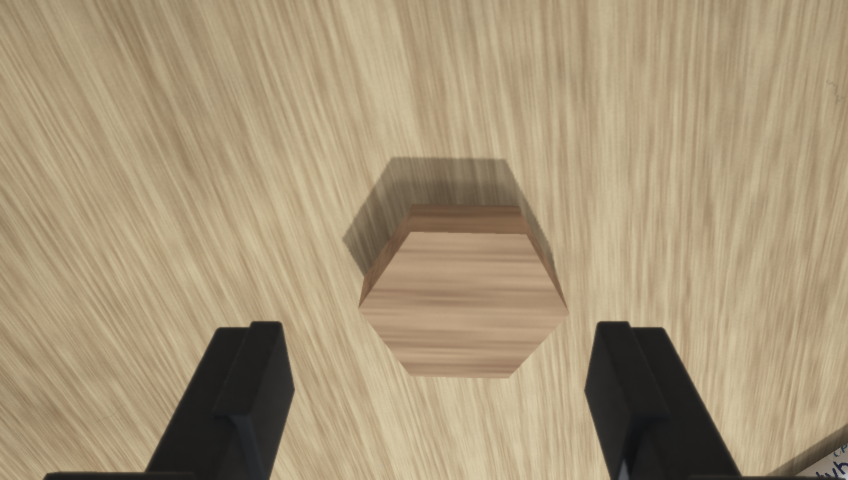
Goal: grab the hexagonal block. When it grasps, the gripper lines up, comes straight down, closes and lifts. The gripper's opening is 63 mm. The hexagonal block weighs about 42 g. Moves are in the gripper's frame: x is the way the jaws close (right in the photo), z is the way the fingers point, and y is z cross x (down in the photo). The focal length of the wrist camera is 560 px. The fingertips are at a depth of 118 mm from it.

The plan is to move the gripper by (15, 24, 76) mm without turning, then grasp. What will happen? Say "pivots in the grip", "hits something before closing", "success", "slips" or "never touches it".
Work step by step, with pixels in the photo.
Open fingertips: (390, 254) and (572, 253)
Their height above the table: 12 mm
Way in: a finger hits the hexagonal block at (388, 289).
Answer: hits something before closing

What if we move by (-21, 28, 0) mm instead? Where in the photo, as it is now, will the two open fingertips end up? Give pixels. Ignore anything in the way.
(220, 445) and (484, 446)

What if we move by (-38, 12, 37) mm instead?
(191, 293) and (415, 293)
